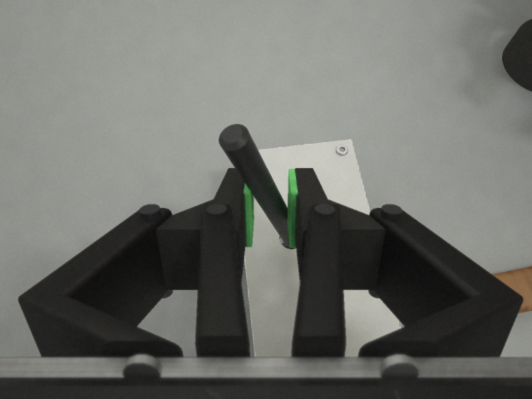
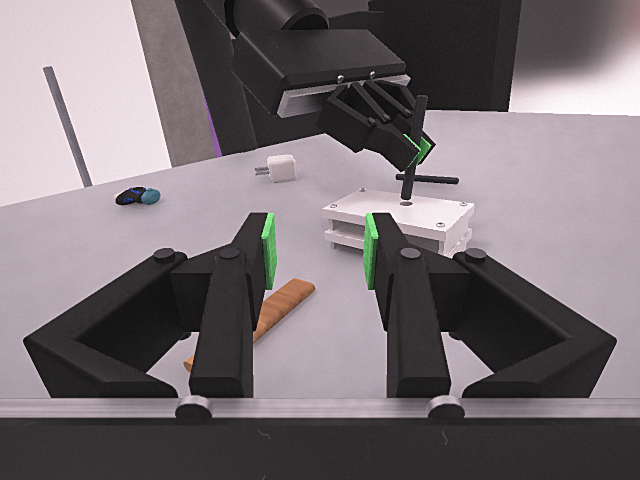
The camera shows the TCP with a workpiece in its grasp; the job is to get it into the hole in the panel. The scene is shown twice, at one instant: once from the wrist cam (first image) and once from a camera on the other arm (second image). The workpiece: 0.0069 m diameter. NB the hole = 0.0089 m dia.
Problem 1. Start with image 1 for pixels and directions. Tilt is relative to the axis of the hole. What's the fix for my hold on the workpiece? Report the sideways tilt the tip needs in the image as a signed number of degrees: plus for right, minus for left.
-13.8°

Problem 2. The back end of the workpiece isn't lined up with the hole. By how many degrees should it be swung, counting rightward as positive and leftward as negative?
+13.8°
